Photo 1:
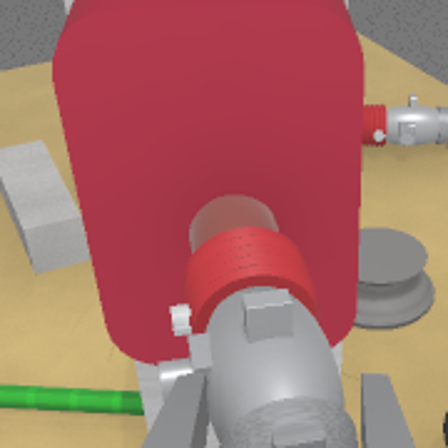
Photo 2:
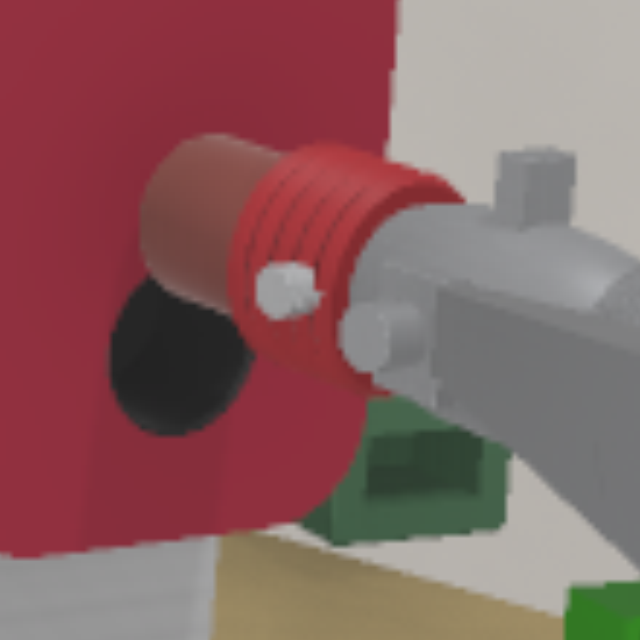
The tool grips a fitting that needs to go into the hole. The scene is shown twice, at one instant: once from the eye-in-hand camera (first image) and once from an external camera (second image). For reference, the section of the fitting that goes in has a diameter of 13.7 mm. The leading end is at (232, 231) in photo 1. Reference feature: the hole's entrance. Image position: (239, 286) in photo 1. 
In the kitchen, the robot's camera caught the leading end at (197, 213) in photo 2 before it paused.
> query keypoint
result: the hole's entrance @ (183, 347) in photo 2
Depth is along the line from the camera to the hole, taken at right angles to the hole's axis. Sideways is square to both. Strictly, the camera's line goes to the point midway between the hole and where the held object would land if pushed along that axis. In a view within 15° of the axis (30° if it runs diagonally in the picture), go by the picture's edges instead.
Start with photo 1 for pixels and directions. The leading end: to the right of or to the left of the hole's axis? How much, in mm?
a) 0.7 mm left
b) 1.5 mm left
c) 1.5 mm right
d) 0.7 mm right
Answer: a
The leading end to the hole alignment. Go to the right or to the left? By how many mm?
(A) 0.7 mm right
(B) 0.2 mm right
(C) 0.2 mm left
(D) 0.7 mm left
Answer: A
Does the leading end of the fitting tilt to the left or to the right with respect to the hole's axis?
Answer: Left
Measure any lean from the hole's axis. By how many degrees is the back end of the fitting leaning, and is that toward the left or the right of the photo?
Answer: 6.8°, toward the right.
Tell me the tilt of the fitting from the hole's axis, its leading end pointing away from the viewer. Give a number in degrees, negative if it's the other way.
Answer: -0.5
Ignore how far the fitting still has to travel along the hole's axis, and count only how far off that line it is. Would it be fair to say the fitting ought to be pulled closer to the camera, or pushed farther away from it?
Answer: pushed
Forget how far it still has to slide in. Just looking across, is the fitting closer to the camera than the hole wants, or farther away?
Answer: closer
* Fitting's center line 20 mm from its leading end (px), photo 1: (252, 309)
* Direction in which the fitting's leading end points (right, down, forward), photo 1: [-0.22, -0.63, 0.74]
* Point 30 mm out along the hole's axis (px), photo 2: (422, 457)
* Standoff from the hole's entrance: 0.9 mm
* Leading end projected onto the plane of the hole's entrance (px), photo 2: (190, 210)
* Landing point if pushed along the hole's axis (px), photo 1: (232, 227)
